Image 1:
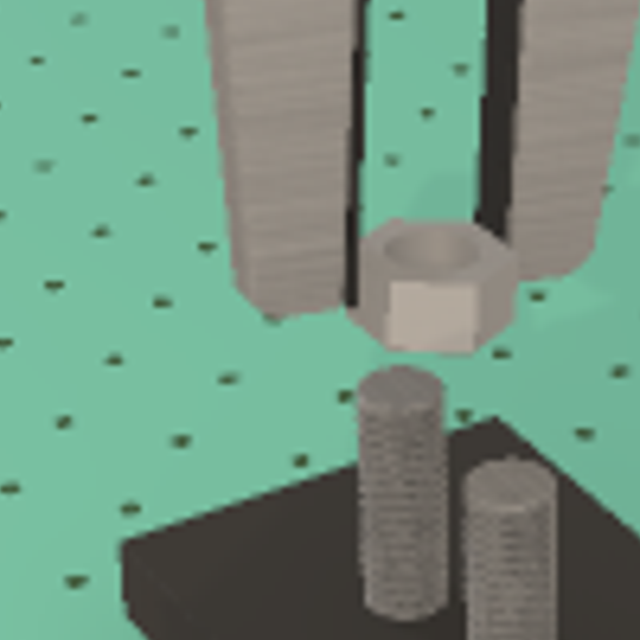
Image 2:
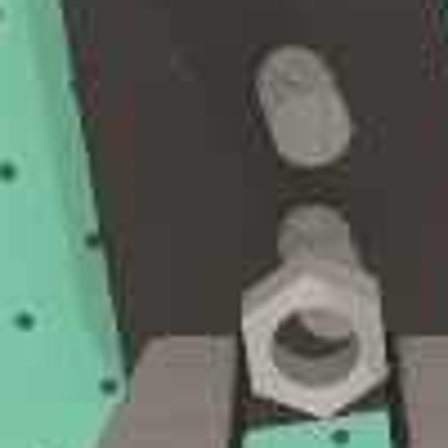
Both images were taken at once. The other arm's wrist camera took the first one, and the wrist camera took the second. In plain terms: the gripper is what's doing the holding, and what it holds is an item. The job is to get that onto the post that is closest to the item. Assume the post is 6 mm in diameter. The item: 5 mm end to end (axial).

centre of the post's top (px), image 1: (399, 386)
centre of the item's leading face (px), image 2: (314, 319)
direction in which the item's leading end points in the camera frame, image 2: [0.00, -0.40, 0.92]
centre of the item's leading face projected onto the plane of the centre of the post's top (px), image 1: (431, 384)
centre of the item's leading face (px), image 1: (429, 322)

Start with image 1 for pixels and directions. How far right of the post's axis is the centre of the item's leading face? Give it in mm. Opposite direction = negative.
2.1
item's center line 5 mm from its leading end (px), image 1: (433, 252)
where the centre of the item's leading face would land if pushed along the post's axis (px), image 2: (308, 297)
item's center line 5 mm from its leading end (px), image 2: (315, 347)
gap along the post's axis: 4.7 mm
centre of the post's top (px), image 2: (334, 304)
